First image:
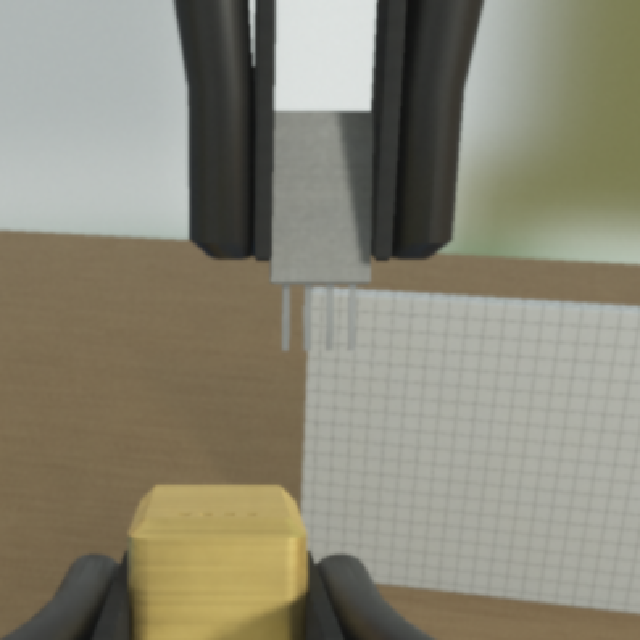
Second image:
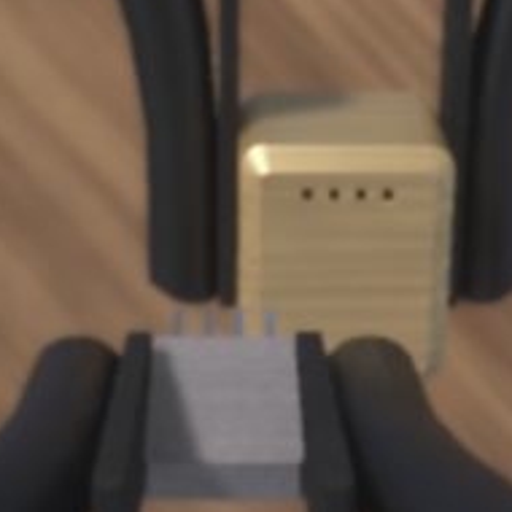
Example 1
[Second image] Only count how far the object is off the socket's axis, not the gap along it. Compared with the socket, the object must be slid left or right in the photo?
Right
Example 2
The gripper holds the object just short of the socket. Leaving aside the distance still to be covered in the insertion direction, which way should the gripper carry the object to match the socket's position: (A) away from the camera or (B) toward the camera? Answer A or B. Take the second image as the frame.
B
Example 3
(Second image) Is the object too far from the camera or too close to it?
Too far from the camera, by 1.9 mm.
